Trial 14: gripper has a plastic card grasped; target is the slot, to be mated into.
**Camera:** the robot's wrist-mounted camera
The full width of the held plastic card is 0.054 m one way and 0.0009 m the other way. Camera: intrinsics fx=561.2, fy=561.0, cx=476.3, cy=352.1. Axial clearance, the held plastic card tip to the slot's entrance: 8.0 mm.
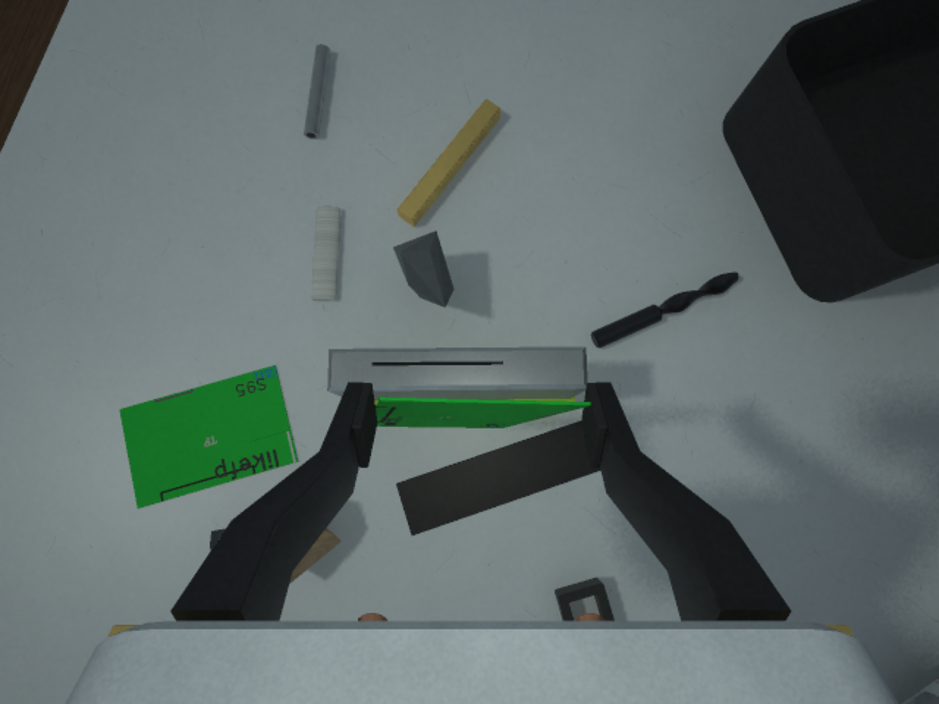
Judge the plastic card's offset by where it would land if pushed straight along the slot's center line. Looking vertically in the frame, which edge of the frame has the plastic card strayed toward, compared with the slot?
The bottom edge
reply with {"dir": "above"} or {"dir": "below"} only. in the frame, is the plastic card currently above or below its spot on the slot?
{"dir": "below"}
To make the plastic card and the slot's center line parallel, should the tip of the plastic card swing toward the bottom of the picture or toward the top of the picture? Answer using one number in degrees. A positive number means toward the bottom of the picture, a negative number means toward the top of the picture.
-1.7
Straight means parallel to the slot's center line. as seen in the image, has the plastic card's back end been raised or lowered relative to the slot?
it's been raised.
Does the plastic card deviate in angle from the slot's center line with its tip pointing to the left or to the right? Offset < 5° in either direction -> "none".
left
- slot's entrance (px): (437, 363)
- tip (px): (436, 426)
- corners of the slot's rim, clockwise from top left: (373, 362), (501, 361), (501, 364), (373, 365)
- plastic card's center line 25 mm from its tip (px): (447, 421)
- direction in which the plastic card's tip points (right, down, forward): [-0.22, 0.20, 0.95]
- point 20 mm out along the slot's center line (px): (433, 355)
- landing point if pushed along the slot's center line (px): (437, 427)
